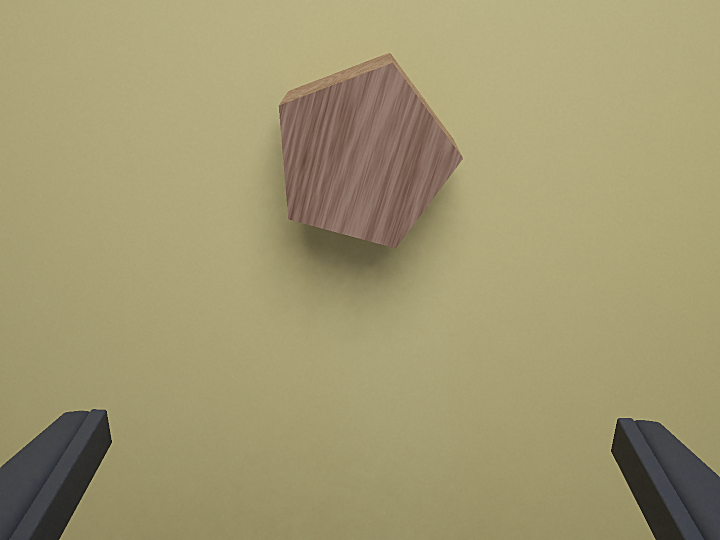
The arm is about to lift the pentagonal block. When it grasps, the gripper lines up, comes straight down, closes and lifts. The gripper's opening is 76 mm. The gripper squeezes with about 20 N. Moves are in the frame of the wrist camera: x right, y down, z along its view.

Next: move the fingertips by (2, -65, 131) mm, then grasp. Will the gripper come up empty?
No.

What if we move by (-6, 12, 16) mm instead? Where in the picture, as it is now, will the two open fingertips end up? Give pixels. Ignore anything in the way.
(110, 471) and (544, 478)

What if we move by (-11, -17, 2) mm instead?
(45, 314) and (537, 321)

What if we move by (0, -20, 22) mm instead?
(154, 287) and (568, 294)

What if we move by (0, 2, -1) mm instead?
(106, 442) and (615, 451)
